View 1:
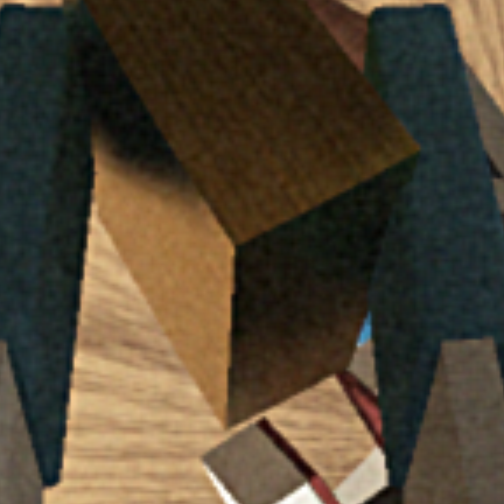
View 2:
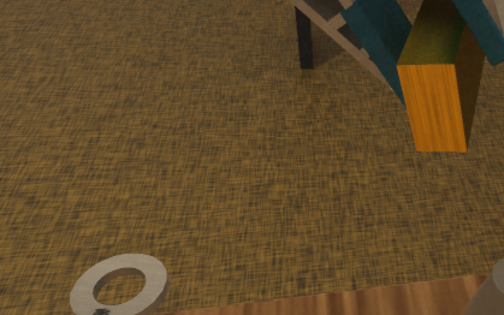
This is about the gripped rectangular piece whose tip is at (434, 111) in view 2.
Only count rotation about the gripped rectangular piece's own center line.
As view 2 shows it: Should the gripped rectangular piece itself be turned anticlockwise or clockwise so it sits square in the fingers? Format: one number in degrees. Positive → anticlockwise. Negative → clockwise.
29
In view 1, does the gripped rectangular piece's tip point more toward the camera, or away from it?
Away
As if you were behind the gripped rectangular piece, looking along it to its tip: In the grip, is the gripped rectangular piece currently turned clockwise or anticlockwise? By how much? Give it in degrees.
Anticlockwise, 29 degrees
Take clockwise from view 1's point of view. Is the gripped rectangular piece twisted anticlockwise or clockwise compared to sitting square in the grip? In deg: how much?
Anticlockwise, 29 degrees
